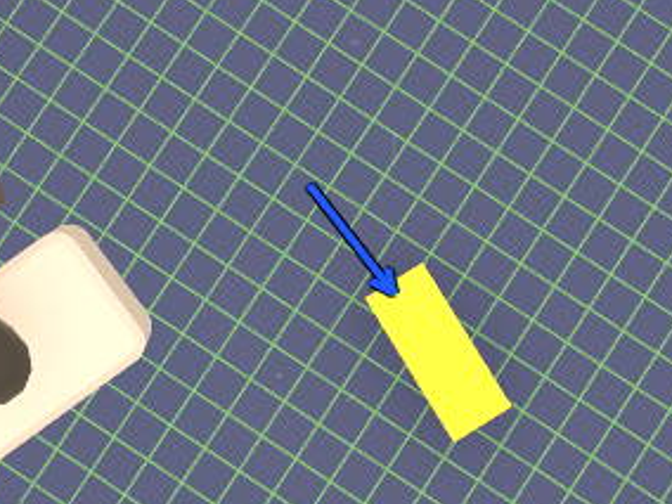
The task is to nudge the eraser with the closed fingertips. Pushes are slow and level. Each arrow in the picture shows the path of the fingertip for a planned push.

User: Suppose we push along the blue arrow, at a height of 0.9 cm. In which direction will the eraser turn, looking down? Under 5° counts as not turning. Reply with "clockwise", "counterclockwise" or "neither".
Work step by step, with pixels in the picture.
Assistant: The push goes from [311, 187] to [392, 291].
In the picture, it goes mostly down.
The center of mass is at [437, 352].
The push's line passes through the center of mass.
Pushing down, through the center of mass, slides it with almost no turn.
Answer: neither
